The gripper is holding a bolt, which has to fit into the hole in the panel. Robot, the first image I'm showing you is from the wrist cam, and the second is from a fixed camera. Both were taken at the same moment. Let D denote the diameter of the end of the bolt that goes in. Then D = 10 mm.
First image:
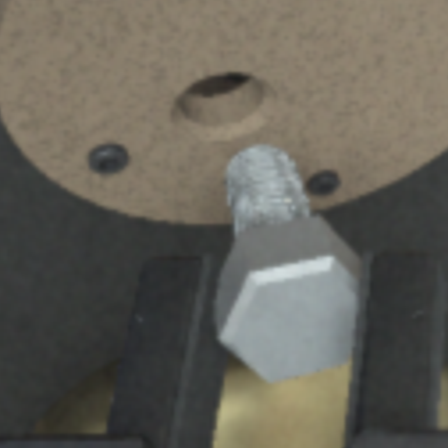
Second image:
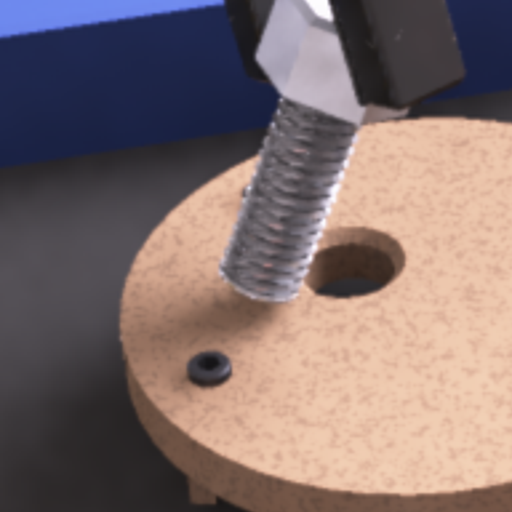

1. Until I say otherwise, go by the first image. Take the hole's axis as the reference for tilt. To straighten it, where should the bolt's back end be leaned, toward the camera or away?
It should be leaned away from the camera.

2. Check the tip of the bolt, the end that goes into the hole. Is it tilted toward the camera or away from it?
Away from it

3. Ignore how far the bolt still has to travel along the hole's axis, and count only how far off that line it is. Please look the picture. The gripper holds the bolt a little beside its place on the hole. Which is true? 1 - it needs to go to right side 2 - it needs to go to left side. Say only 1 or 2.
2

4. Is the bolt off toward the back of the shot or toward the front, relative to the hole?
Toward the back
